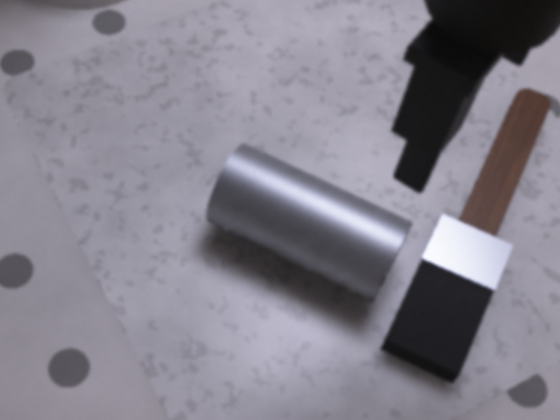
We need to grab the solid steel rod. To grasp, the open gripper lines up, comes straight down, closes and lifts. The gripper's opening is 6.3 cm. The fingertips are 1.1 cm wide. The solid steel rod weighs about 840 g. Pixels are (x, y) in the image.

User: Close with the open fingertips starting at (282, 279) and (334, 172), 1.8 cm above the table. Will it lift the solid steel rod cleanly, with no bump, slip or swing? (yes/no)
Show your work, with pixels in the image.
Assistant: Way in: clear.
The fingers overlap it by 2.3 cm from their tips.
Width at the pads: 4.0 cm
Once gripped, the pads press on it head-on.
Weight: about 840 g
Center of mass: (307, 221), 0.1 cm horizontally from the middle of where it's gripped
The pads can hold that.
Answer: yes
